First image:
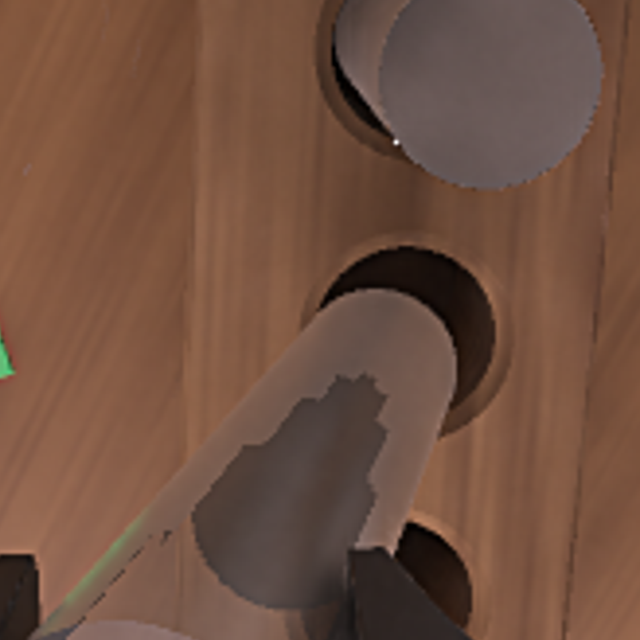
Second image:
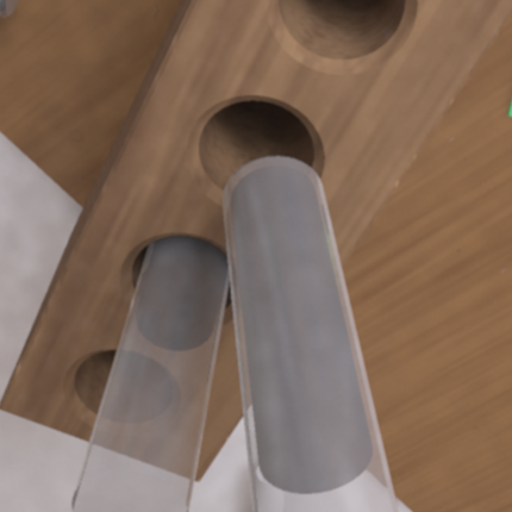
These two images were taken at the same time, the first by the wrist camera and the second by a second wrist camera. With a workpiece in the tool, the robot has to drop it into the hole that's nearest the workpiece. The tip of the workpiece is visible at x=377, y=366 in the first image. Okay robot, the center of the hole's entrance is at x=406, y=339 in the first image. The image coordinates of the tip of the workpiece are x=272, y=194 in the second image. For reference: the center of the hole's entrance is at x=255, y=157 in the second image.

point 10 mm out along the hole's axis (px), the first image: x=412, y=358
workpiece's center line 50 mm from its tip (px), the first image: x=303, y=489
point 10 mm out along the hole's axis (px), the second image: x=251, y=185
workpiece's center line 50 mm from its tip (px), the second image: x=307, y=407
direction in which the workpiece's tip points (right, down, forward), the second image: [-0.15, -0.62, 0.77]
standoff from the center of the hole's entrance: 11.4 mm
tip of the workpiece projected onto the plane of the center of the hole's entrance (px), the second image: x=276, y=163
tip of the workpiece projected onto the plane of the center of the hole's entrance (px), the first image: x=372, y=345

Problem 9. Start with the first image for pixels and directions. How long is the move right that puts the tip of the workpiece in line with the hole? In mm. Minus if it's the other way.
4.0

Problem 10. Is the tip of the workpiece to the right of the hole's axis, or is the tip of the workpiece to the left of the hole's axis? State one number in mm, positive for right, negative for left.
-4.0

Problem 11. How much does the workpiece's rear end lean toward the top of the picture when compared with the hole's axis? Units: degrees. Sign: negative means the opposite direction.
0

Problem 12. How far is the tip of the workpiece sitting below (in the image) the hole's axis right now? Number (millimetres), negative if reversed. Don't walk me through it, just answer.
0.7

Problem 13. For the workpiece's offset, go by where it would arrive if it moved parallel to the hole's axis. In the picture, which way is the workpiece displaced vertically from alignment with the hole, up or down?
Down

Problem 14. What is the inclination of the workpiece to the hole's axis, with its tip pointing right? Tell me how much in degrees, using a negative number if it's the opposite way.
11
